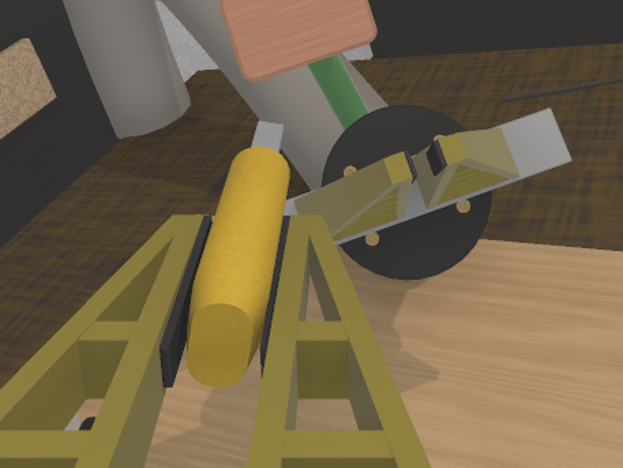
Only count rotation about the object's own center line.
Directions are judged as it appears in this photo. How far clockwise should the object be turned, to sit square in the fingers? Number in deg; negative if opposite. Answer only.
-11
